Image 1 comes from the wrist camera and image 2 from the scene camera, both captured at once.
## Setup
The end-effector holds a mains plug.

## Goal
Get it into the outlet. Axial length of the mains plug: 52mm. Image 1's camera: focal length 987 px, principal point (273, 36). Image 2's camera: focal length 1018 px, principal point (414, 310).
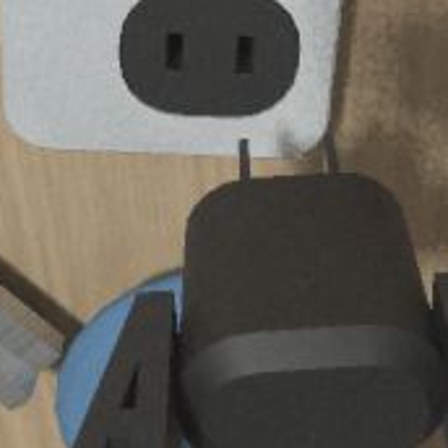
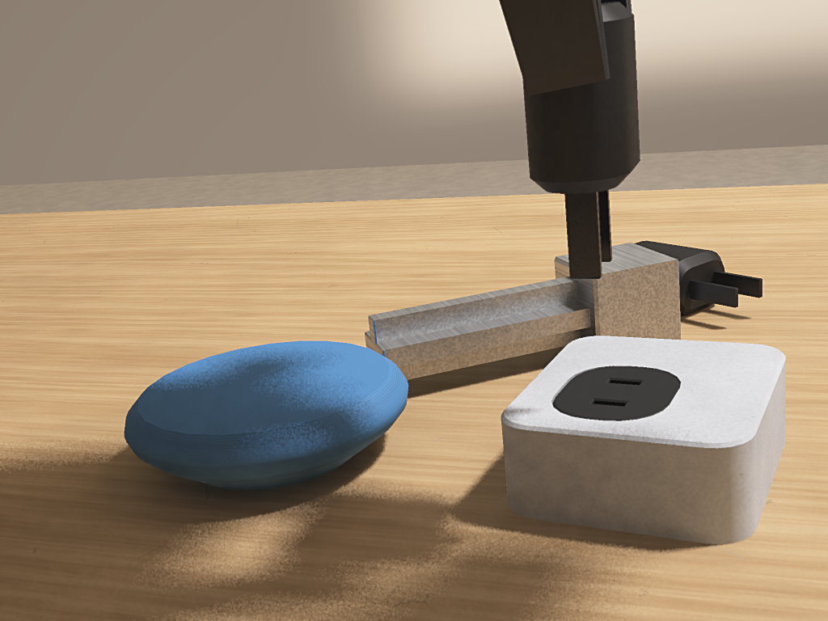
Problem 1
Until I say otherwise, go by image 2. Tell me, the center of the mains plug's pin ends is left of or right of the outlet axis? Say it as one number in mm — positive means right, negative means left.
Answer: -4
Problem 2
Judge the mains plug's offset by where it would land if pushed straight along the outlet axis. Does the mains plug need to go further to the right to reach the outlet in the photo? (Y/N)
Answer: Y
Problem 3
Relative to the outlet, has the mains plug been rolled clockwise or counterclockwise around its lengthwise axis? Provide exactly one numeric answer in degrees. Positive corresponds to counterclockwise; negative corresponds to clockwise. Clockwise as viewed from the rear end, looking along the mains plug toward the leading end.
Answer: 7
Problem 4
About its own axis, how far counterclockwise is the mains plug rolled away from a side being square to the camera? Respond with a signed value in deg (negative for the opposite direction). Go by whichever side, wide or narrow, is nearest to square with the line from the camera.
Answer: -11
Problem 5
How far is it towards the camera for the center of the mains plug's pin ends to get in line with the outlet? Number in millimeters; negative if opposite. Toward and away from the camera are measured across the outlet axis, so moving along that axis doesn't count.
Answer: -11
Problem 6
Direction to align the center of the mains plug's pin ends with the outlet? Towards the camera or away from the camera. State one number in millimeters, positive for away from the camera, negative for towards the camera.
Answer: 11
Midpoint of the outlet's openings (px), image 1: (210, 54)
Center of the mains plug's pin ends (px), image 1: (286, 153)
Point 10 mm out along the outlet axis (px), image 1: (209, 80)
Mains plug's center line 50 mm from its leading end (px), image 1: (313, 403)
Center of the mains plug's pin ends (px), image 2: (591, 269)
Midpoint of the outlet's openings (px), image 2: (616, 391)
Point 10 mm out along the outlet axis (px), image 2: (614, 349)
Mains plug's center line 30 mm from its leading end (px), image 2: (583, 124)
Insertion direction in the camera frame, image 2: [0.10, 0.95, 0.29]
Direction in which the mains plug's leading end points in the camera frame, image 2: [0.10, 0.95, 0.29]
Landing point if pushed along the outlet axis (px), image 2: (599, 412)
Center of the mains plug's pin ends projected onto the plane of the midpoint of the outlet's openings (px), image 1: (276, 59)
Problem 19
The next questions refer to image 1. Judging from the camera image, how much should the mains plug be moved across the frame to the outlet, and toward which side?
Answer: 12 mm toward the left
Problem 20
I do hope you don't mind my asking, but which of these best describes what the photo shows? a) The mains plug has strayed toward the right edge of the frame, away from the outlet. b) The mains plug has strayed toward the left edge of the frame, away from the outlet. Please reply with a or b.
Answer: a
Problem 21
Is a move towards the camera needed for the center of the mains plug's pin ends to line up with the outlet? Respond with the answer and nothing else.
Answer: Yes
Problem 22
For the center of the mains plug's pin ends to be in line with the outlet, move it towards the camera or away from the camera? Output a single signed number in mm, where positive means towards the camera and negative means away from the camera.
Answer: 1
